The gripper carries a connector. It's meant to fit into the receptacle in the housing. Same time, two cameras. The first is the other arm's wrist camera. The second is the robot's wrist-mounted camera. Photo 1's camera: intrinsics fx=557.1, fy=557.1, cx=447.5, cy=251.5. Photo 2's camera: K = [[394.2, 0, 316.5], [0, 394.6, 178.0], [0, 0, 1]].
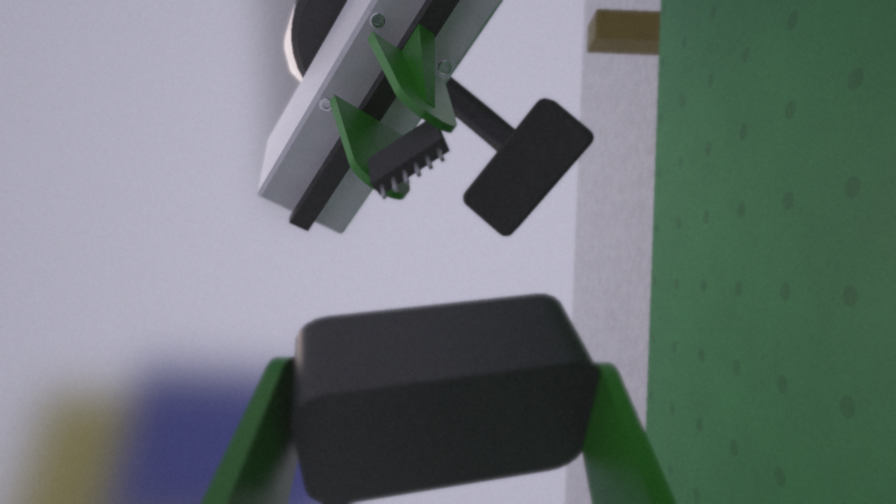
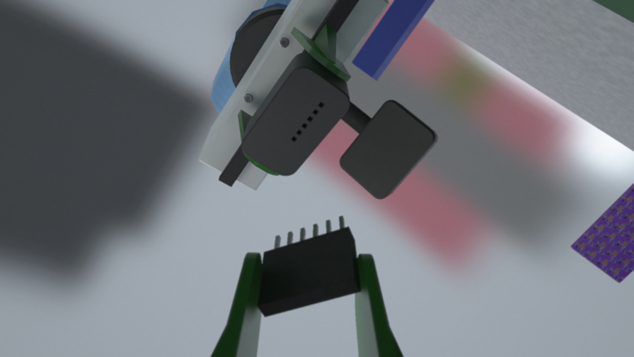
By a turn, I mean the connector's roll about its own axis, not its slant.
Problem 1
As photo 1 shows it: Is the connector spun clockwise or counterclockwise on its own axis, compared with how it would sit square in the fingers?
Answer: clockwise
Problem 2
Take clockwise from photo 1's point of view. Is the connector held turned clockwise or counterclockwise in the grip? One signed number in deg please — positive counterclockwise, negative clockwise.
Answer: -22.7
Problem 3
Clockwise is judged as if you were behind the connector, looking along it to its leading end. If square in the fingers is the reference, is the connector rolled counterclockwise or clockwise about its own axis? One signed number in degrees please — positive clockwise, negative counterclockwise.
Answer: -22.7
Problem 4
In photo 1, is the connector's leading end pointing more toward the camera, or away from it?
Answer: toward
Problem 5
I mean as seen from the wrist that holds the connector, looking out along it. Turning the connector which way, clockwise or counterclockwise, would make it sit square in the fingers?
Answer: clockwise
